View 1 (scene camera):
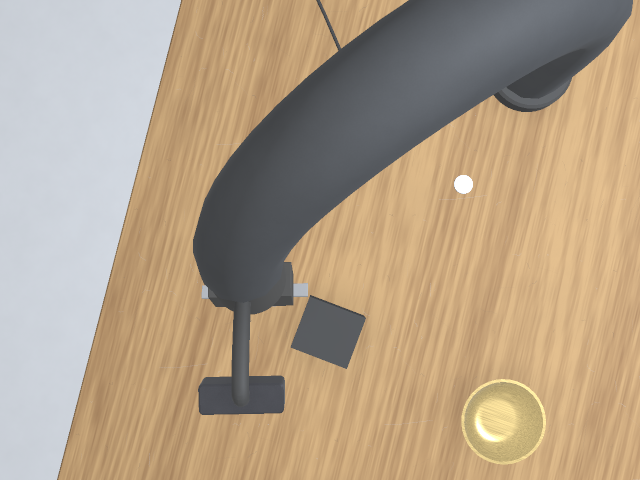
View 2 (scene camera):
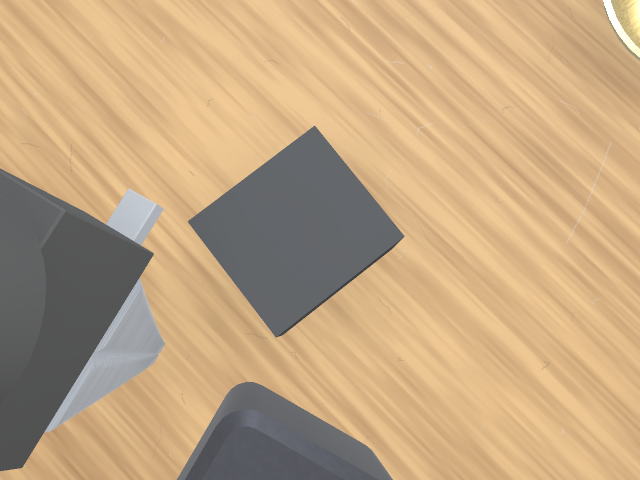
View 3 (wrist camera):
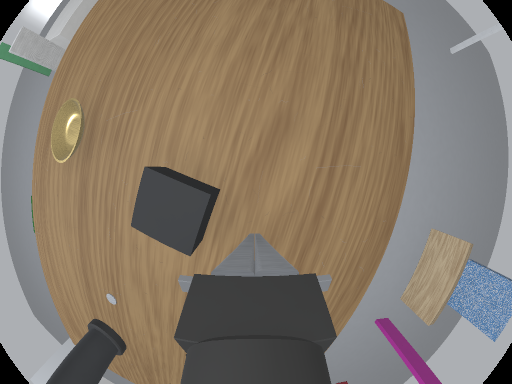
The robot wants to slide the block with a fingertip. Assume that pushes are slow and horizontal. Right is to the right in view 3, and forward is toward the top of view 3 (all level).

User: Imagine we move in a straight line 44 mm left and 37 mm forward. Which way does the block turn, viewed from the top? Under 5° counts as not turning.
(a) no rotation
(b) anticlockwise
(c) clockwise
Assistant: b

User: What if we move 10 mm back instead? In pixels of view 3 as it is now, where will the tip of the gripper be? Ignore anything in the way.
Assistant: (254, 244)

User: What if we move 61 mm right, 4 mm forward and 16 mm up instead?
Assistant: (322, 235)
